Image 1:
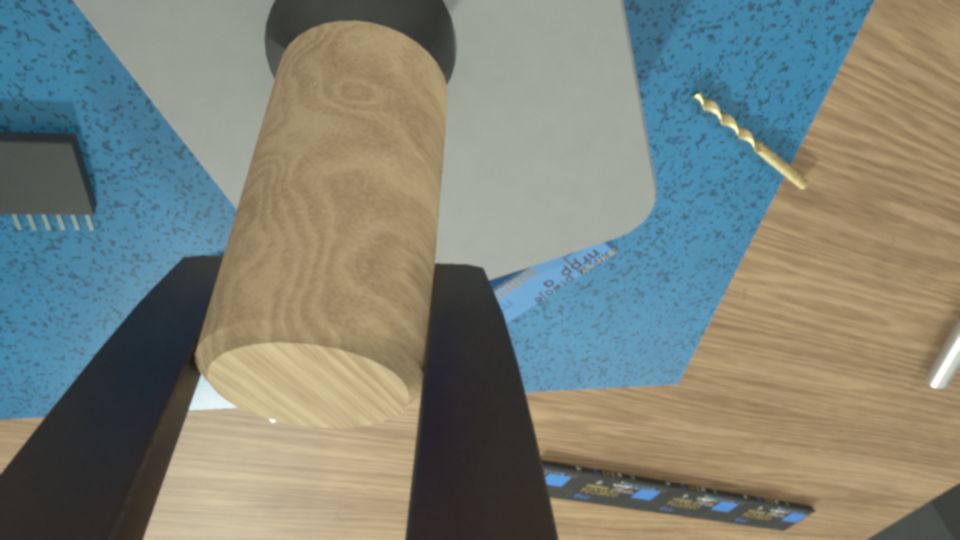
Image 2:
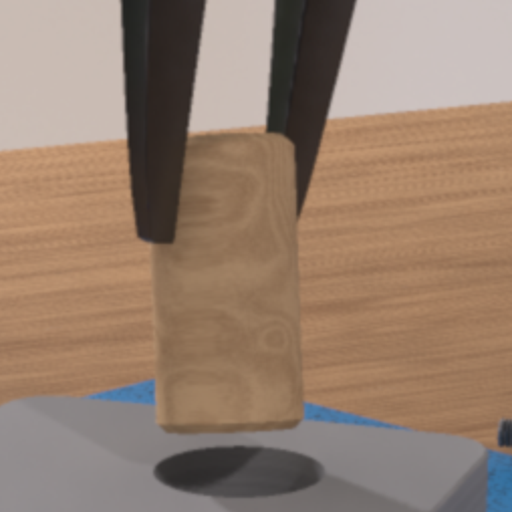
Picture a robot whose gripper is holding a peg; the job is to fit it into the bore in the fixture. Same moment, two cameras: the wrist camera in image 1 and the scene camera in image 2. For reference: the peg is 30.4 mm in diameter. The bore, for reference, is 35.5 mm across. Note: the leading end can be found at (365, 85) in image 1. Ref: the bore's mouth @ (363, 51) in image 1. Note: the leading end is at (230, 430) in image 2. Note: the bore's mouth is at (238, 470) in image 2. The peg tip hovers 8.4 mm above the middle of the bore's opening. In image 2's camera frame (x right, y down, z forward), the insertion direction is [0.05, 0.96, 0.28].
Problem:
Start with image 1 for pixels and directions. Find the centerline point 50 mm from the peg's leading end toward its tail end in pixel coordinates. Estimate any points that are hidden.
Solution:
(322, 324)

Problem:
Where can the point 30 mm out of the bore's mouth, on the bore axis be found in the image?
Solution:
(368, 143)

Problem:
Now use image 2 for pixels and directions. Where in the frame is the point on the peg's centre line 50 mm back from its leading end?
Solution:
(221, 189)

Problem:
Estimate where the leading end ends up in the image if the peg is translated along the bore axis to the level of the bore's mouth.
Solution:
(230, 468)

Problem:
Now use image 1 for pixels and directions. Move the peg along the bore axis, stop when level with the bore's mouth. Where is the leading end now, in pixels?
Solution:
(364, 62)

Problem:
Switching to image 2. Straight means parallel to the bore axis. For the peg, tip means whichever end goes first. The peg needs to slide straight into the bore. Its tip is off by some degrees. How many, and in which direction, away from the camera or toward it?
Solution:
14 degrees, toward the camera.

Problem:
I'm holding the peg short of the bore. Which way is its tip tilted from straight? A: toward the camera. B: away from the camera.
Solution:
A

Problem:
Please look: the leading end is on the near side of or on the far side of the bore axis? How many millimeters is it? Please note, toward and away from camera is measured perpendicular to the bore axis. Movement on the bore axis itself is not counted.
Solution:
Far side, 1.5 mm

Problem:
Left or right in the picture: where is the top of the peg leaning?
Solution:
Left

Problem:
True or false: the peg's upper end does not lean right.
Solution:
true

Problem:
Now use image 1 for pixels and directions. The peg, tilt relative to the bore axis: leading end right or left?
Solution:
Right

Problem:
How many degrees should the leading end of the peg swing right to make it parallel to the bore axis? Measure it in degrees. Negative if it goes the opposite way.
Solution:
-9

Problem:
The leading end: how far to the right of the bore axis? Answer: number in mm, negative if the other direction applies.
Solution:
0.1
